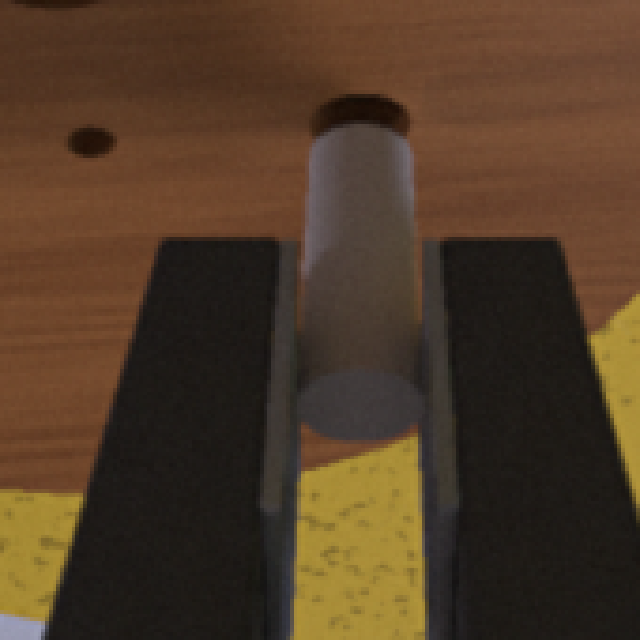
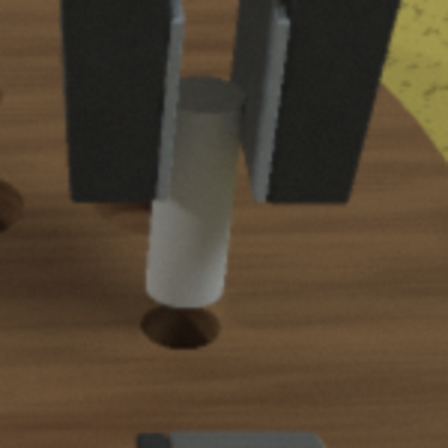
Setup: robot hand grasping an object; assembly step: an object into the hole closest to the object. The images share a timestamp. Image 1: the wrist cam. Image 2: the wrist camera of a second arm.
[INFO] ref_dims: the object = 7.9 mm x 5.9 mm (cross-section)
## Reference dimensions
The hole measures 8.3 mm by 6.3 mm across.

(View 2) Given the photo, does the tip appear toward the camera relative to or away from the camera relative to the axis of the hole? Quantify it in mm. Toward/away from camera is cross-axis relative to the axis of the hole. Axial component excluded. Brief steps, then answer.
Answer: View 2: tip at [184, 287], hole at [180, 326]
View 1: tip at [360, 156], hole at [360, 124]
Let g be the gap along the axis, d the offset away from view 2's camera, and s the offset to the right in view 2
s ≈ -0.2 mm
In view 2 it looks 3.9 mm out along the axis: 0.67 g + 0.74 d = 3.9
In view 1 it looks 2.4 mm out along the axis: 0.64 g - 0.75 d + 0.18 s = 2.4
Solving: g = 4.8 mm, d = 0.9 mm
Answer: away, 0.9 mm
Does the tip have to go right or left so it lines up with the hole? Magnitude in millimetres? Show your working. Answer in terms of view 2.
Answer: Tip at [184, 287], hole at [180, 326]
Gap along the axis ≈ 4.8 mm
Pushed straight in, it lands at [179, 319]
Its miss has a component of 2.3 px left
Scale that way ≈ 9.77 px/mm
Offset = 2.3 / 9.77 = 0.2 mm
Answer: right, 0.2 mm
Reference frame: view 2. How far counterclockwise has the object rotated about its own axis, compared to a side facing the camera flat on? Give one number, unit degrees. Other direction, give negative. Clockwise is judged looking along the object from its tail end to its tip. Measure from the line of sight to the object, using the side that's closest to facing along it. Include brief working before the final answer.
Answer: Across its tip, its midline runs from [146, 287] to [222, 287]
Square to the camera, that would run from [146, 282] to [222, 292]
So it's rolled about 10° counterclockwise
Answer: 10
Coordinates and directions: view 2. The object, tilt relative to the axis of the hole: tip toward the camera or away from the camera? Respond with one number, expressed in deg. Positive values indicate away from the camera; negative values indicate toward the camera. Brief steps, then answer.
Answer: If it were straight, the object would be seen about 43° from end-on
It's seen about 47° from end-on
Its tail end leans 47 - 43 = 4° away from the camera, so its tip points toward the camera
Answer: -4
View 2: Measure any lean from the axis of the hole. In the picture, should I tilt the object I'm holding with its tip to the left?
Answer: Yes
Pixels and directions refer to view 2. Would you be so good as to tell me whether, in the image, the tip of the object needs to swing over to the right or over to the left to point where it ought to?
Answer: It needs to swing 2° over to the left.
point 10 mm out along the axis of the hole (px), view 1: [362, 213]
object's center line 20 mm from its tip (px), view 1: [360, 352]
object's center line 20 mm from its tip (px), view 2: [200, 131]
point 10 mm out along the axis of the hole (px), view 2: [191, 257]
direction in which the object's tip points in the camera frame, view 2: [-0.03, 0.85, 0.52]
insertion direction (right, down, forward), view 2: [-0.05, 0.82, 0.58]
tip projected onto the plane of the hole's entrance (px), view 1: [359, 115]
